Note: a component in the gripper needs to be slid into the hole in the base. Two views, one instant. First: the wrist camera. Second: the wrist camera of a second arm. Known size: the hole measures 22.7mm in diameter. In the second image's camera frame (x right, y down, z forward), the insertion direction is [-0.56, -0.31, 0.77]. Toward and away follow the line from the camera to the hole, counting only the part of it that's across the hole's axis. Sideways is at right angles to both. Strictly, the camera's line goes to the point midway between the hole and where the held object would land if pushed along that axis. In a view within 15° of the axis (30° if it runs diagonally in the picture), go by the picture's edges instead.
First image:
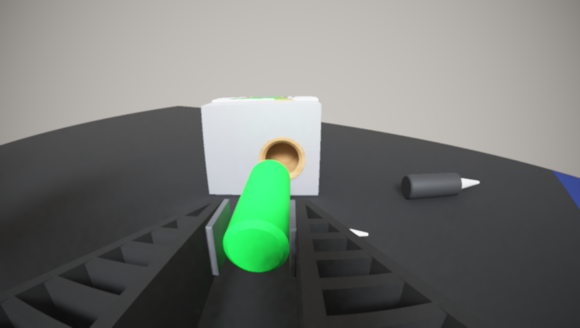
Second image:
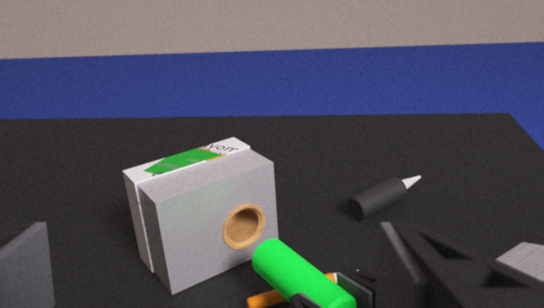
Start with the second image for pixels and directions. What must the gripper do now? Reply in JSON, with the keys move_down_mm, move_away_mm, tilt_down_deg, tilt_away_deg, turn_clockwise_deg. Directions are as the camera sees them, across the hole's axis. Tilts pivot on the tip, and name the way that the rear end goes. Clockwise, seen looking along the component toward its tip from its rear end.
{"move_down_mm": -4.2, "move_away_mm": 3.5, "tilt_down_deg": 0, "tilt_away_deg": 1, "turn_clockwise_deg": 0}
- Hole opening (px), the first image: (282, 160)
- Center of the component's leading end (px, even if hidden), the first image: (270, 177)
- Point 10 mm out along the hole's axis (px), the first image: (281, 164)
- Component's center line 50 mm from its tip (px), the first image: (259, 227)
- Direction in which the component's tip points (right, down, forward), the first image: [0.00, -0.32, 0.95]
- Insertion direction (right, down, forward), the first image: [0.00, -0.32, 0.95]
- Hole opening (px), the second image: (245, 227)
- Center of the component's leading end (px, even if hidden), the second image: (266, 254)
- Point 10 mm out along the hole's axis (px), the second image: (253, 234)
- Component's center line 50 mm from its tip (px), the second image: (322, 301)
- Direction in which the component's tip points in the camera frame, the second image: [-0.56, -0.30, 0.77]
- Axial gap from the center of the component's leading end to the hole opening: 32 mm
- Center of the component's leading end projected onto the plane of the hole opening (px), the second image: (237, 230)
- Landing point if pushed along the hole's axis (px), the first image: (273, 159)
